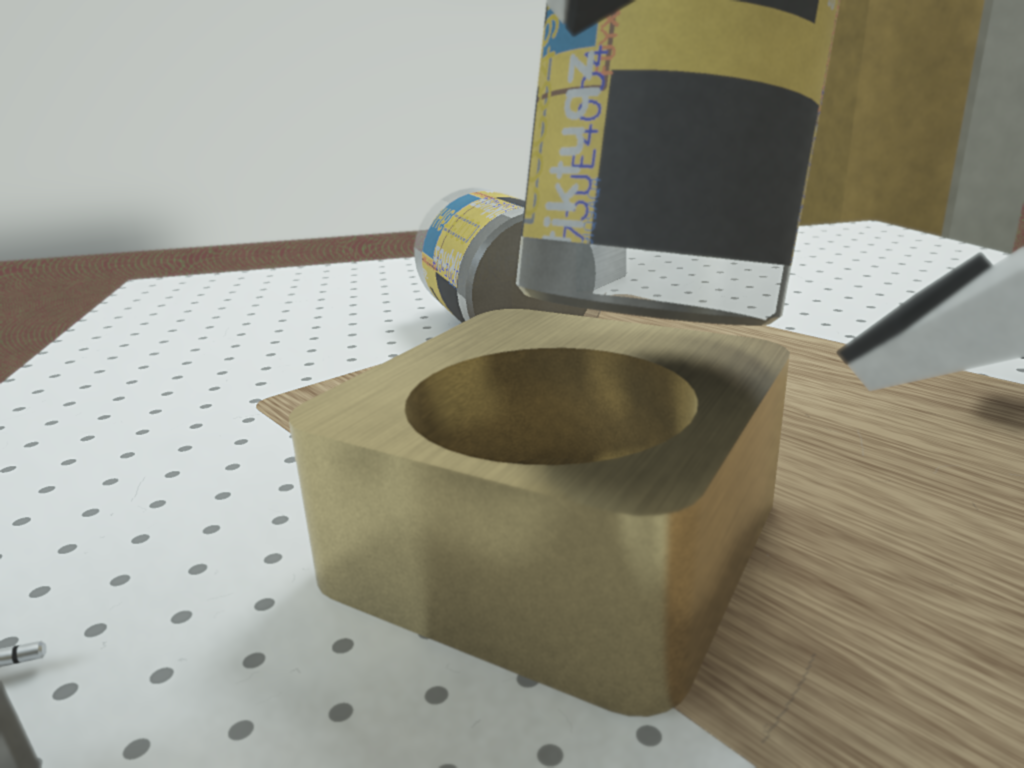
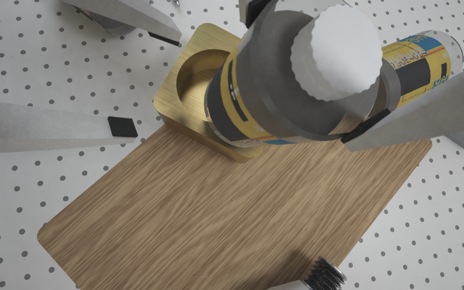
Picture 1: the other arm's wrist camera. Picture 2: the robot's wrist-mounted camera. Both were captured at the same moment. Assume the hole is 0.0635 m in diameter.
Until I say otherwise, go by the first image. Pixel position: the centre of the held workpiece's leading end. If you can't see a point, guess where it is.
(644, 306)
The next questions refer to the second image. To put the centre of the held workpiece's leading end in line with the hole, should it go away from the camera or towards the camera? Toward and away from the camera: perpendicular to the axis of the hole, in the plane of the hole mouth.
Away
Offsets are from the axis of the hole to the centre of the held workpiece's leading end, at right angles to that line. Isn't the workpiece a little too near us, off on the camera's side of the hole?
Yes
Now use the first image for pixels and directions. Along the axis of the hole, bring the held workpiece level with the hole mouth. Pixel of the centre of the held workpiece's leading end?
(642, 362)
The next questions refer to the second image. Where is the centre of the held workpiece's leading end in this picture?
(244, 106)
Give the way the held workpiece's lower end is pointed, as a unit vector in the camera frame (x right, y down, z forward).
[-0.31, 0.04, 0.95]
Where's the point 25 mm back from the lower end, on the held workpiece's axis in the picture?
(258, 98)
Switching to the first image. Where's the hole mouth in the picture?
(549, 395)
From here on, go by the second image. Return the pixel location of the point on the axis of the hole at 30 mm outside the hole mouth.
(218, 65)
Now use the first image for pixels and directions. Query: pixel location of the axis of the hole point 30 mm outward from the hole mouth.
(546, 261)
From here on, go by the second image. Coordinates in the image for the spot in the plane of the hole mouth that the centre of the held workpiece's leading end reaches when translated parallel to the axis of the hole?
(240, 112)
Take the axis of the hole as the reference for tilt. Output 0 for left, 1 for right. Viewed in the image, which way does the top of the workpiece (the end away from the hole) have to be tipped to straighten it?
0
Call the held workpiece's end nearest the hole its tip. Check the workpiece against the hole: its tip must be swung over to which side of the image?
Right
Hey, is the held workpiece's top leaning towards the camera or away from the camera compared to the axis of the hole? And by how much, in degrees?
5° towards
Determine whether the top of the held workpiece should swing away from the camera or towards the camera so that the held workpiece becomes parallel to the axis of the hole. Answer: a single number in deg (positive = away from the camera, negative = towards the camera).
5
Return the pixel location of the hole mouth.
(216, 84)
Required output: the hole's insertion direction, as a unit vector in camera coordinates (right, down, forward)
[-0.12, 0.18, 0.98]
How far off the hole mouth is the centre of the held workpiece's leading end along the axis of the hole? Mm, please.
14.0 mm
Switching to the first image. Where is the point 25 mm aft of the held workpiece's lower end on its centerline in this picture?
(659, 197)
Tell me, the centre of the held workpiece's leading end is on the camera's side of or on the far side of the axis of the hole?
Far side
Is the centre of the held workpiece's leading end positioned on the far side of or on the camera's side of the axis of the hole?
Far side
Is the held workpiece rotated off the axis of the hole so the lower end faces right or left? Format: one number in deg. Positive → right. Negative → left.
-7
